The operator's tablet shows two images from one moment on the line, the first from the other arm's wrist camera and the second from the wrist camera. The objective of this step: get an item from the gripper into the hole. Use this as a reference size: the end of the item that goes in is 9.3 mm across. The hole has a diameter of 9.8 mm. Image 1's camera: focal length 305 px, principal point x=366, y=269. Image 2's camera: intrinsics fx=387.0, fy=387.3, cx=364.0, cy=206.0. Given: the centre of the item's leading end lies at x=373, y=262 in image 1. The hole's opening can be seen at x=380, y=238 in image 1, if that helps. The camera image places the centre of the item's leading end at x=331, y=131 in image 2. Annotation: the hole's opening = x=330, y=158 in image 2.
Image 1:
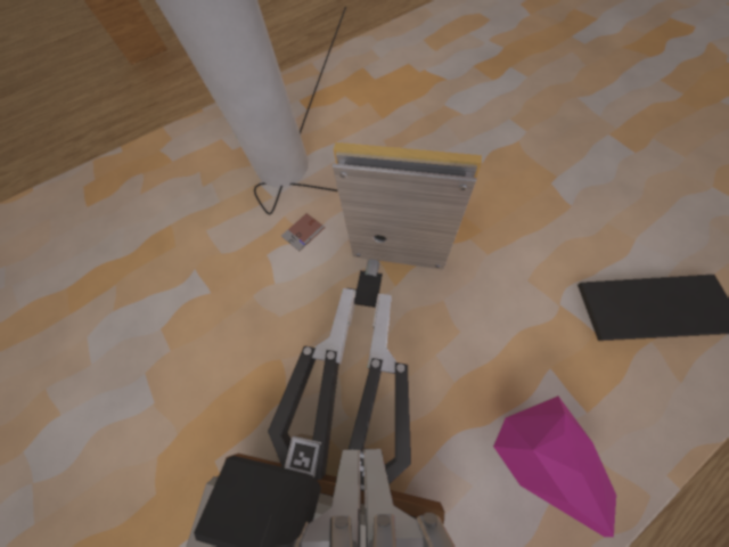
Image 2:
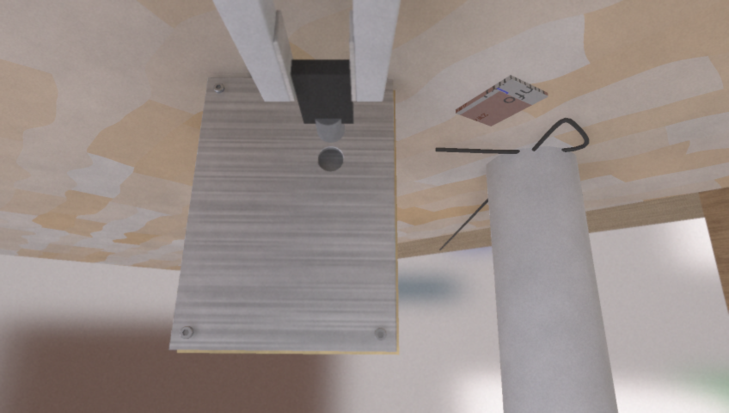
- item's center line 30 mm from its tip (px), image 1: x=365, y=302
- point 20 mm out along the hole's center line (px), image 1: x=375, y=263
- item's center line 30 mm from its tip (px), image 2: x=322, y=72
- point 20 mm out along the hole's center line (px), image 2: x=326, y=134
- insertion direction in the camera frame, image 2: [-0.01, 0.28, 0.96]
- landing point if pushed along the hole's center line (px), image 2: x=334, y=153
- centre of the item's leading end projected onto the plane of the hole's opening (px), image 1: x=378, y=240

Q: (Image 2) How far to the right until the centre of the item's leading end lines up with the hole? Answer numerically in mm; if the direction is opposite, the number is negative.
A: -1.9

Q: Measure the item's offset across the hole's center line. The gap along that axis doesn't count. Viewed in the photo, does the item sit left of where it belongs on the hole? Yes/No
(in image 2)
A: No

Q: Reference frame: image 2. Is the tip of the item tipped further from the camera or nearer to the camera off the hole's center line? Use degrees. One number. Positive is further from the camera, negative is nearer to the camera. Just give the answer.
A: -3

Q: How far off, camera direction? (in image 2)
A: 1.9 mm too far from the camera.

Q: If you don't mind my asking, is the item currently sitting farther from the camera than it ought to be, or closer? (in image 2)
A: farther
